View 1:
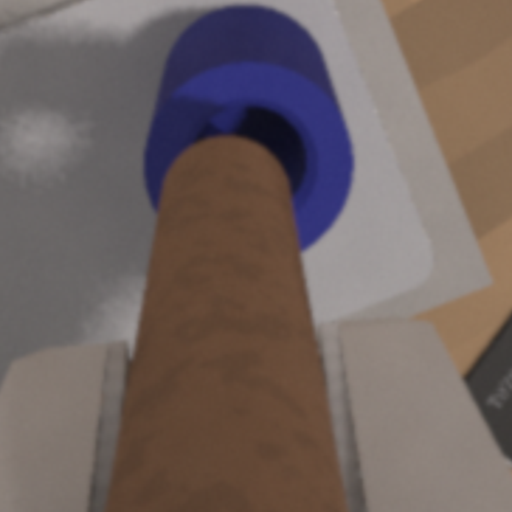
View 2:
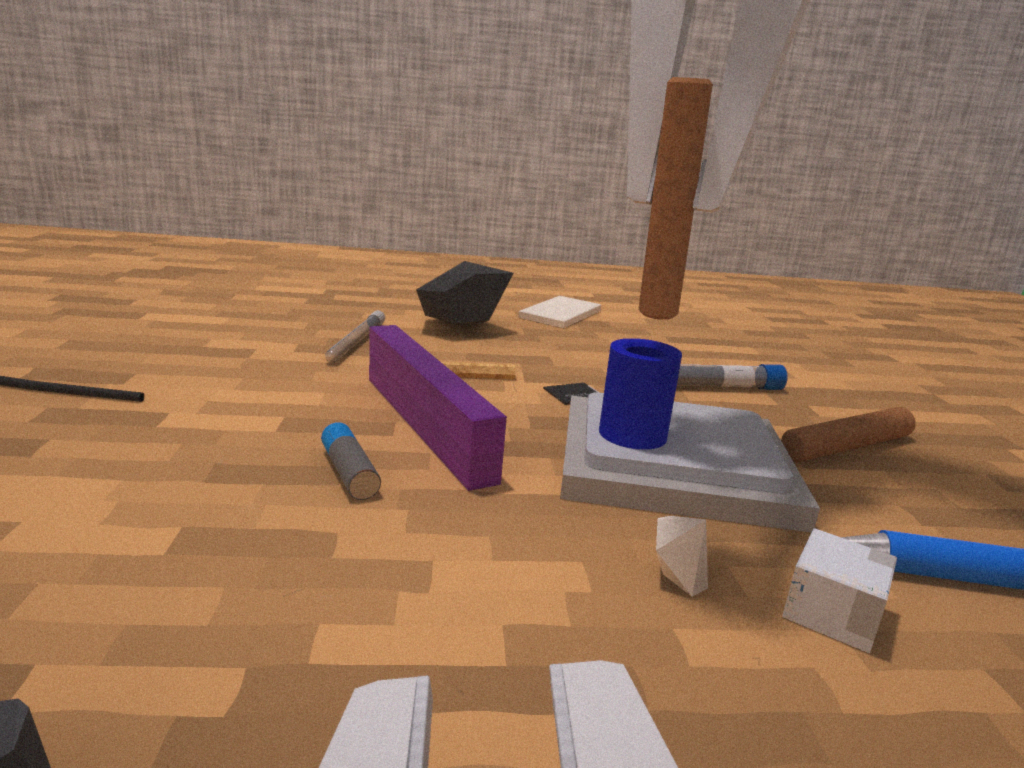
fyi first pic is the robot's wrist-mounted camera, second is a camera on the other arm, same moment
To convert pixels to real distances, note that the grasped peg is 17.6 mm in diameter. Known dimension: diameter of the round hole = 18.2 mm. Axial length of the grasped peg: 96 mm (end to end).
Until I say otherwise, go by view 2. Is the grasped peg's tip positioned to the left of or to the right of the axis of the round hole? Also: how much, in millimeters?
3 mm right
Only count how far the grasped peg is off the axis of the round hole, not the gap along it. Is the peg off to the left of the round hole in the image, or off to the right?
It's off to the right.
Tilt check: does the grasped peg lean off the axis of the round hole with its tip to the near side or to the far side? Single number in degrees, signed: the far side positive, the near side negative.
3
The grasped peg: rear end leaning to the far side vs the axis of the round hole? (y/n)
no
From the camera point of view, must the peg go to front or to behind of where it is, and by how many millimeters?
To behind, 3 mm
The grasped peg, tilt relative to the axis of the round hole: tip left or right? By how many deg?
1 degree right
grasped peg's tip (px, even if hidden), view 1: [225, 195]
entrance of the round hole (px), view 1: [248, 165]
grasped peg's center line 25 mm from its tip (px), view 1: [225, 269]
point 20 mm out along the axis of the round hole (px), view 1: [251, 218]
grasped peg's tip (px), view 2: [657, 314]
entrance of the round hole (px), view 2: [646, 349]
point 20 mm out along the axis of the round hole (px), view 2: [652, 306]
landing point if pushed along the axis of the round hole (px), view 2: [651, 351]
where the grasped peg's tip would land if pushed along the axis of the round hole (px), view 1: [226, 151]
